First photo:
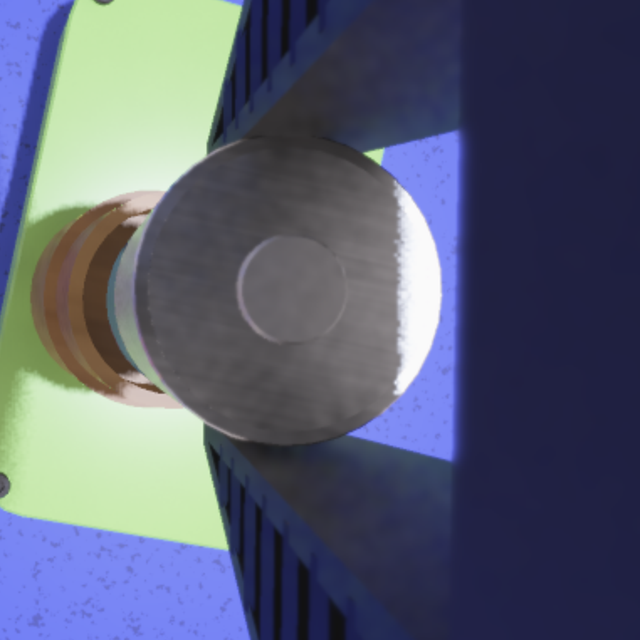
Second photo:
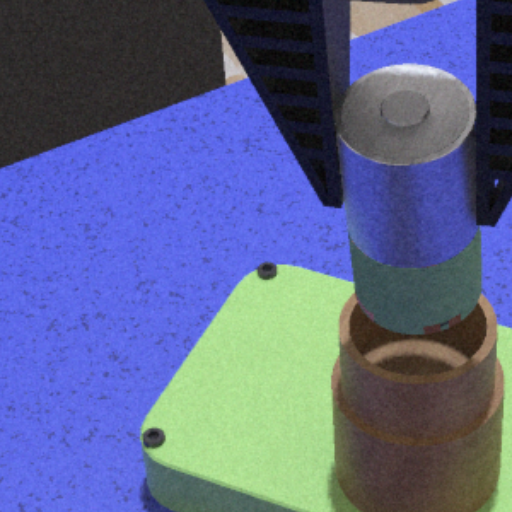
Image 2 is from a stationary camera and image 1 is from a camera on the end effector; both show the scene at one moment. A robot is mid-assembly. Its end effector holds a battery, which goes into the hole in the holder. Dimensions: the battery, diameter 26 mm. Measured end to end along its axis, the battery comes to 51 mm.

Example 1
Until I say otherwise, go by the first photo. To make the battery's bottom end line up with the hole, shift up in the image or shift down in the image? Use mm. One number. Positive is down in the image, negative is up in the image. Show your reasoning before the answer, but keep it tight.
Tip at [200, 301], hole at [176, 300]
Gap along the axis ≈ 11.0 mm
Pushed straight in, it lands at [180, 300]
Its miss has a component of 0.2 px down in the image
Scale that way ≈ 6.62 px/mm
Offset = 0.2 / 6.62 = 0.0 mm
Answer: 0.0
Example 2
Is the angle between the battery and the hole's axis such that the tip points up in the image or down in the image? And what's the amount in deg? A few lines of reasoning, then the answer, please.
Tip at [200, 301]
50 mm back along its center line: [289, 289]
If it were straight, that would be at [362, 306]
The difference has a component of 17.1 px up in the image
At about 12.1 px/mm, that's 17.1 / 12.1 = 1.4 mm
Its back end leans asin(1.4 / 50) = 2° that way, so its tip points down in the image
Answer: down, 2°
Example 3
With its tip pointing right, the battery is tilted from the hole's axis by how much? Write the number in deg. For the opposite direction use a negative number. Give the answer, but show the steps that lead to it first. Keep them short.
Tip at [200, 301]
50 mm back along its center line: [289, 289]
If it were straight, that would be at [362, 306]
The difference has a component of 70.4 px left
At about 11.37 px/mm, that's 70.4 / 11.37 = 6.2 mm
Its back end leans asin(6.2 / 50) = 7° that way, so its tip points right
Answer: 7
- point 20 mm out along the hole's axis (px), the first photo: [214, 301]
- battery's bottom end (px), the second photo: [418, 285]
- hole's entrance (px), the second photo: [417, 324]
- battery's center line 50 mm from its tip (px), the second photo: [405, 111]
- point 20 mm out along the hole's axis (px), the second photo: [417, 254]
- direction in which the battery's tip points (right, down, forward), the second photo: [0.09, 0.67, 0.74]
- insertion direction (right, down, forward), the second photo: [0.03, 0.75, 0.66]
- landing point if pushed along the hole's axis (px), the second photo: [418, 322]
